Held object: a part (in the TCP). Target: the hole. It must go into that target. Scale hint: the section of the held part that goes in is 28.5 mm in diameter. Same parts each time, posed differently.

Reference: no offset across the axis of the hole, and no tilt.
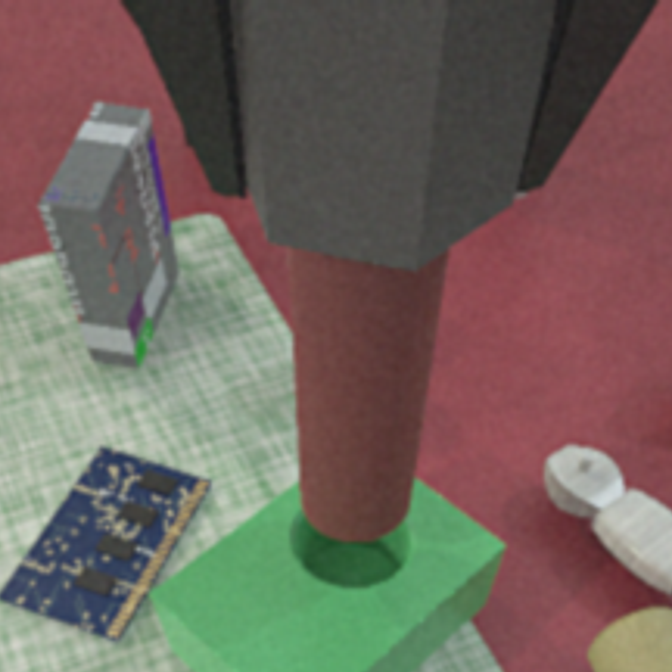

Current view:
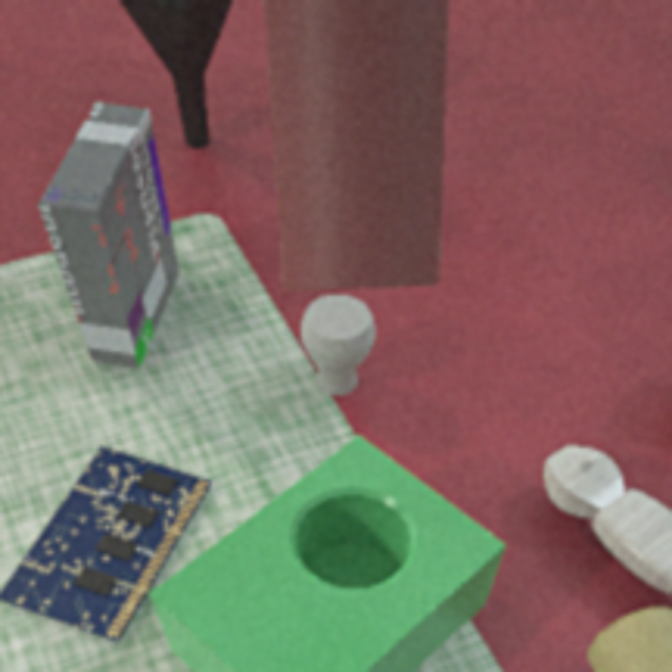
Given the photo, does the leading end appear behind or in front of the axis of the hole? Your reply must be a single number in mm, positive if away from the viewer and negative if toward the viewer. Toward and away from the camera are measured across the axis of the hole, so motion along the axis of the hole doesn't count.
-2.6

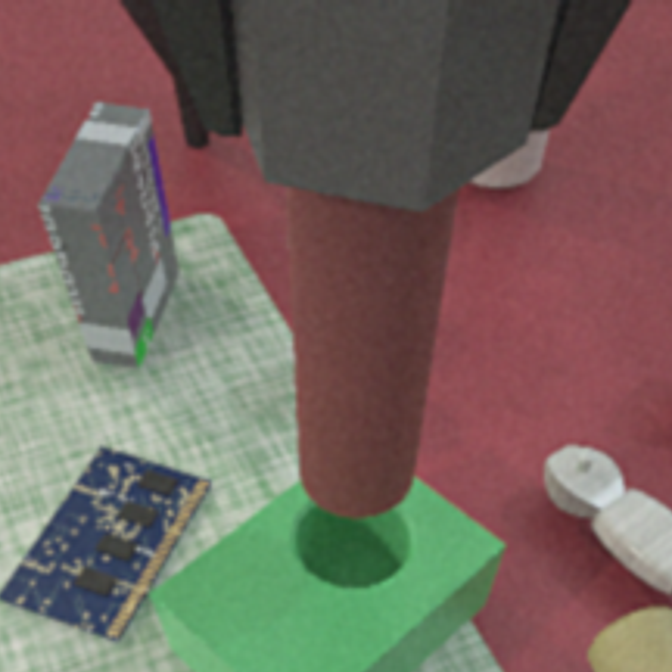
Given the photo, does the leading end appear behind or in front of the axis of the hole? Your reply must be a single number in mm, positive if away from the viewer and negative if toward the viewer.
+0.6
